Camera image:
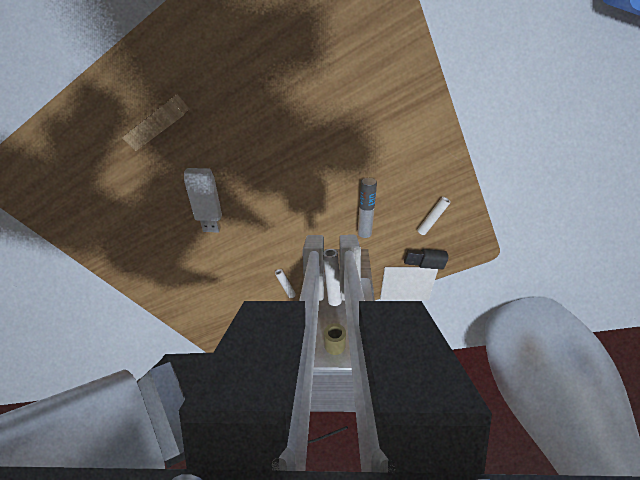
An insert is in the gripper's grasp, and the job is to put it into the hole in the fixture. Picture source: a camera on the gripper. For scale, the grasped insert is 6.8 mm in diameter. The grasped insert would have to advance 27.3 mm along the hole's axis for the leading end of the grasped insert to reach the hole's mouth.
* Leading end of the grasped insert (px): (335, 300)
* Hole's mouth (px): (334, 332)
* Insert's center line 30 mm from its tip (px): (330, 254)
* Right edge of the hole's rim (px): (342, 332)
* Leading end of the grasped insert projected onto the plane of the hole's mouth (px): (334, 332)

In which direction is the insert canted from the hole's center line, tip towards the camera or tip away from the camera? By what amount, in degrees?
Towards, 4°

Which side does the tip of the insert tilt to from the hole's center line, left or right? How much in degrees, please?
Right, 4°

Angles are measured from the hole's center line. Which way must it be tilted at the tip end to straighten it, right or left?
left
